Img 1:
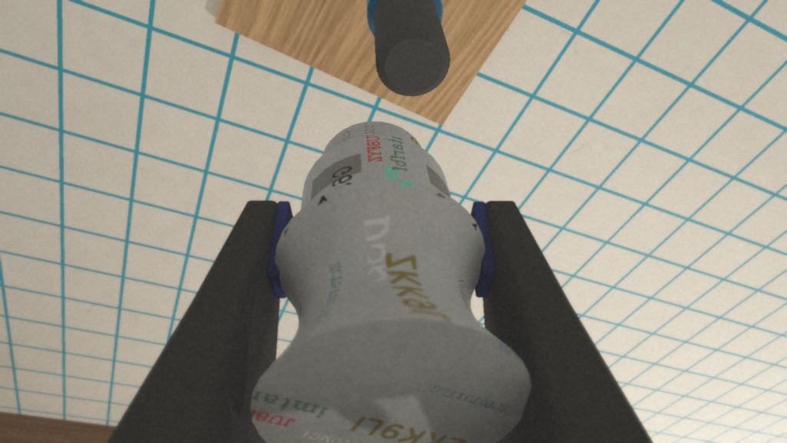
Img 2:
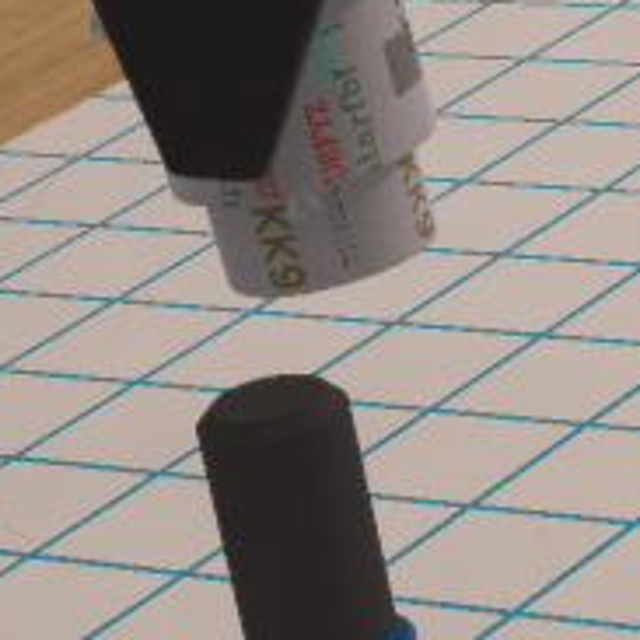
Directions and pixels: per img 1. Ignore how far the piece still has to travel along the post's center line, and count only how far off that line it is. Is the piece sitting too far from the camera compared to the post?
Yes

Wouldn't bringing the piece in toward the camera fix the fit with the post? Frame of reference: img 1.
Yes

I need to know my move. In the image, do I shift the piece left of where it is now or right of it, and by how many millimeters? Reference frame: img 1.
Right of it, 11.0 mm

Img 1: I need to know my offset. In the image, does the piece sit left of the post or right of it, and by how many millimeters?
Left of it, 11.0 mm

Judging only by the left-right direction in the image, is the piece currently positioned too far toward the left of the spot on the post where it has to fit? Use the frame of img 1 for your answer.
Yes

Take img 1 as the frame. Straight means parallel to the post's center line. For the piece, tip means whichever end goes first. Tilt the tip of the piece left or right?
Right

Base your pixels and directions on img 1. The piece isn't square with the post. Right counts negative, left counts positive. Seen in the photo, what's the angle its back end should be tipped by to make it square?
2°

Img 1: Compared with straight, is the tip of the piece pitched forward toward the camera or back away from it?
The tip is pitched back away from the camera.

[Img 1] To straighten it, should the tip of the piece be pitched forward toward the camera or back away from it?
The tip should be pitched forward toward the camera.

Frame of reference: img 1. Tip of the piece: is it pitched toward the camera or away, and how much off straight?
Away, 5°
